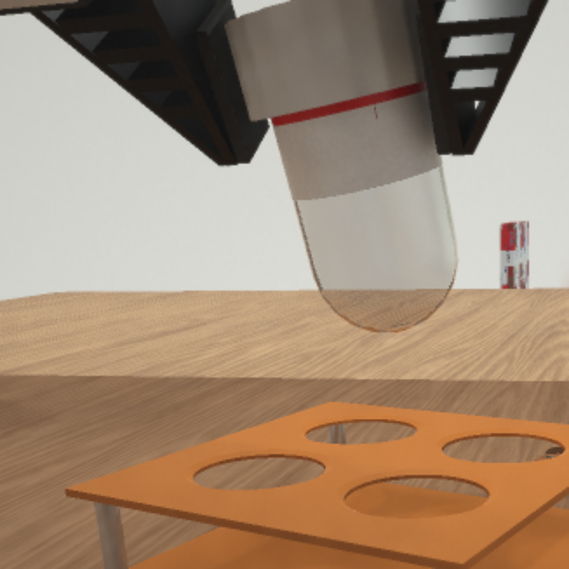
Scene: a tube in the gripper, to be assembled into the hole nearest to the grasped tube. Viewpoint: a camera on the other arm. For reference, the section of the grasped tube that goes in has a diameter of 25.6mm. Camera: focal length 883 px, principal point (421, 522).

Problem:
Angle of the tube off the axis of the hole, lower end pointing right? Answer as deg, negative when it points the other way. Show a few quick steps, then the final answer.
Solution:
Lower end at (400, 327)
30 mm back along its center line: (360, 151)
If it were straight, that would be at (394, 146)
The difference has a component of 33.2 px left
At about 6.01 px/mm, that's 33.2 / 6.01 = 5.5 mm
Its tail end leans asin(5.5 / 30) = 11° that way, so its lower end points right
Final answer: 11
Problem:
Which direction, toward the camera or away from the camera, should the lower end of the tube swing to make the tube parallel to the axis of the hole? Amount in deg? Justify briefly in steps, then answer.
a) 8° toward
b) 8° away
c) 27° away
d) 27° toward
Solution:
If it were straight, the tube would be seen about 83° from end-on
It's seen about 75° from end-on
Its tail end leans 83 - 75 = 8° toward the camera, so its lower end points away from the camera
Final answer: a
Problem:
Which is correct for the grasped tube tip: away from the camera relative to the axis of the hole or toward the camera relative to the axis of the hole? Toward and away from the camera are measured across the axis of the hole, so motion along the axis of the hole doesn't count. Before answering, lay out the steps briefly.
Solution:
Lower end at (400, 327), hole at (416, 491)
Gap along the axis ≈ 33.1 mm
Pushed straight in, it lands at (406, 502)
Its miss has a component of 10.6 px toward the camera
Scale that way ≈ 1.57 px/mm
Offset = 10.6 / 1.57 = 6.8 mm
Final answer: Toward
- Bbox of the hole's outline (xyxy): [343, 470, 489, 515]
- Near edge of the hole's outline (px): (417, 515)
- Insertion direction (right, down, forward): [0.03, 0.94, 0.33]
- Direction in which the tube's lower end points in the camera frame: [0.21, 0.87, 0.45]
